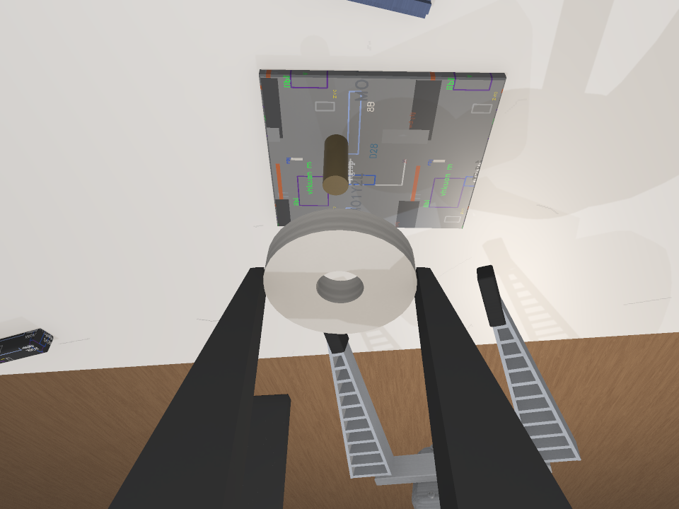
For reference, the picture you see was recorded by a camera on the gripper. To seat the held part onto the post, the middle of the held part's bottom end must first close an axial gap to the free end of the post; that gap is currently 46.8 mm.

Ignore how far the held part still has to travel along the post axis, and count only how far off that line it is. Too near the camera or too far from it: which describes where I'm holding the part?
Too near the camera.
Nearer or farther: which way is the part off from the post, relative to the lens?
Nearer
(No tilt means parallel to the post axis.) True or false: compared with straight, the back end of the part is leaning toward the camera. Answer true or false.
true
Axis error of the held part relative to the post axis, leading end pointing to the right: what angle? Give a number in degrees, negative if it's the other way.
1
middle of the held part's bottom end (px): (340, 265)
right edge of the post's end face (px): (348, 185)
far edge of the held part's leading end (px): (339, 311)
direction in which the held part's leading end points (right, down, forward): [0.02, -0.70, 0.71]
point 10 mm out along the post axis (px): (335, 203)
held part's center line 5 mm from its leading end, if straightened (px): (340, 277)
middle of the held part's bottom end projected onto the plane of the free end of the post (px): (341, 172)
